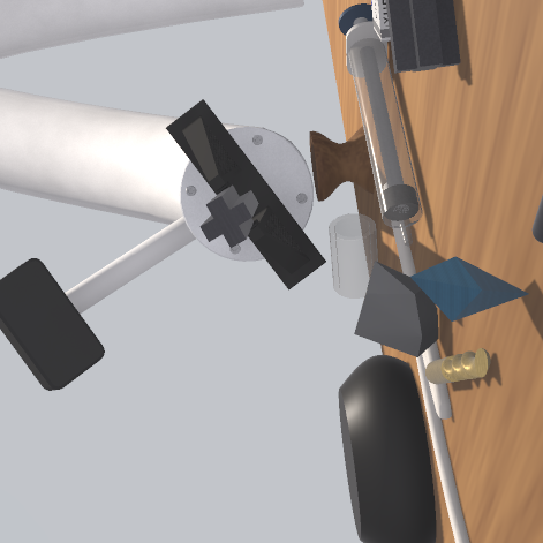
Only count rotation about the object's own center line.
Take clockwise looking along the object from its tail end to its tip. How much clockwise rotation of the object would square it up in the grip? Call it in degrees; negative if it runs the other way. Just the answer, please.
+8
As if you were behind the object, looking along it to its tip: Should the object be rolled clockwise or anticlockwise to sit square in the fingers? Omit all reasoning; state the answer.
clockwise
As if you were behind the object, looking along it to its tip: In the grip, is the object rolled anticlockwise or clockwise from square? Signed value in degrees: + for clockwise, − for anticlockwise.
-8
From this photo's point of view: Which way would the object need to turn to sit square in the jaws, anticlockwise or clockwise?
anticlockwise
